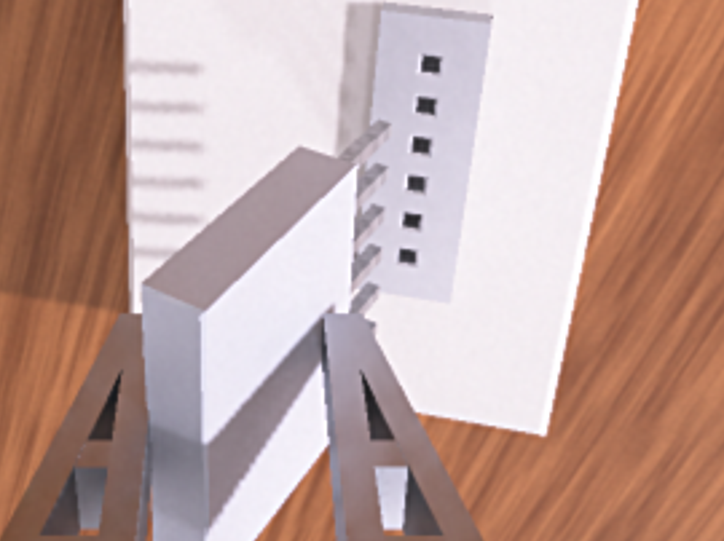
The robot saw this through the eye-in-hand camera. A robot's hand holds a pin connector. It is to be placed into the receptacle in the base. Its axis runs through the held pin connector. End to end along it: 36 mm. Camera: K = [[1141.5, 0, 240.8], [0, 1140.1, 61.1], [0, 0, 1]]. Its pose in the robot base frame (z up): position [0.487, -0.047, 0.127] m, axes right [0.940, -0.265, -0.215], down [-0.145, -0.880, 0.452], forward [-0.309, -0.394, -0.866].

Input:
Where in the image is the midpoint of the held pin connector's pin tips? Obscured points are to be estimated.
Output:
(377, 231)

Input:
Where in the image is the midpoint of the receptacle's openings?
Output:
(418, 166)

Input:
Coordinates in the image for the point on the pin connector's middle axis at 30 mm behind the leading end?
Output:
(218, 405)

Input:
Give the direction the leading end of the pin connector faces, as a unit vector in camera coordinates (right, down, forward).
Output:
[0.54, -0.39, 0.75]

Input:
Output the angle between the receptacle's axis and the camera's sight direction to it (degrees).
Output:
32°

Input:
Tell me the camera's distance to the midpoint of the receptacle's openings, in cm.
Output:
12.9 cm

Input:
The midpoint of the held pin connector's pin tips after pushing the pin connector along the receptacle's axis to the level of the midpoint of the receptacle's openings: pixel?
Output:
(387, 180)

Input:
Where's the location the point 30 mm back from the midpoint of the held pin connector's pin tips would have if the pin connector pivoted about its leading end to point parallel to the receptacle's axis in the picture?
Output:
(336, 443)

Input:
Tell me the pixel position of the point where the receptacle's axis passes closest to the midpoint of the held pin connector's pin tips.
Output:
(410, 217)

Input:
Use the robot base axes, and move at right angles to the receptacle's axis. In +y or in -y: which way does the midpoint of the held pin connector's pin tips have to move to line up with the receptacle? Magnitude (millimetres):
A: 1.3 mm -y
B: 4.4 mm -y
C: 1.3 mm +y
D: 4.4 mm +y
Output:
C

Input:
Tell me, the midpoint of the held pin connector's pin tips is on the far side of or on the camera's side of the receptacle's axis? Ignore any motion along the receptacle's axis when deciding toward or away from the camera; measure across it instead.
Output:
far side

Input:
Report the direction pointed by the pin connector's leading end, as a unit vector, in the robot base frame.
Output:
[0.34, -0.10, -0.94]

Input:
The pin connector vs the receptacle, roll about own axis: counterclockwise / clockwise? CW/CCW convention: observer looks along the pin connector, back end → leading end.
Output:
counterclockwise

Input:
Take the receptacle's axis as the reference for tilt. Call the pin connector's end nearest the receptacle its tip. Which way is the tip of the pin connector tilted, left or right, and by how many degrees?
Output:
Right, 20 degrees
